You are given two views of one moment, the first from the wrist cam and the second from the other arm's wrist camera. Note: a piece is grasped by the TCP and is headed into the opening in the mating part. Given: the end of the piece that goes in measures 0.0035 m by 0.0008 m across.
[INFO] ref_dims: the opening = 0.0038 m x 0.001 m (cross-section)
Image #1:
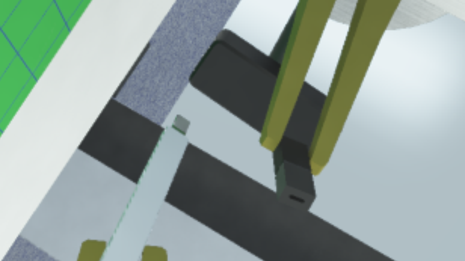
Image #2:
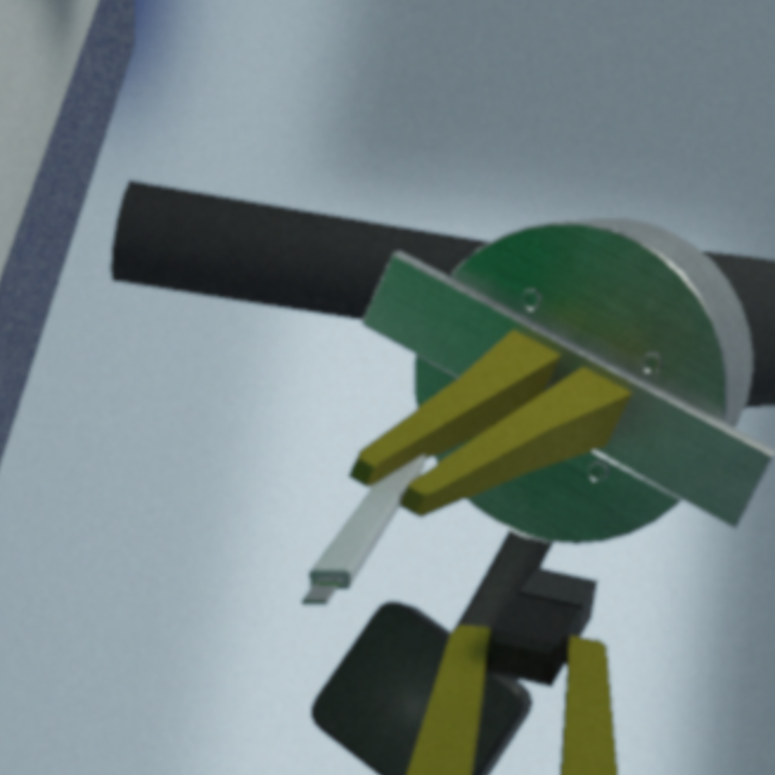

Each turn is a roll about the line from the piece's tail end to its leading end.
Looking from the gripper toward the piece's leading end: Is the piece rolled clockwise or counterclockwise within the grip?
clockwise

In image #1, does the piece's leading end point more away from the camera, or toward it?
away

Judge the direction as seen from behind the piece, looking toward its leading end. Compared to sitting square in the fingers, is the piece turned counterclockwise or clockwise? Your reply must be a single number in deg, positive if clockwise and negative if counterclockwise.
26

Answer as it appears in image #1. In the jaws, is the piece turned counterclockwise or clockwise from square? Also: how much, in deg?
clockwise, 26°
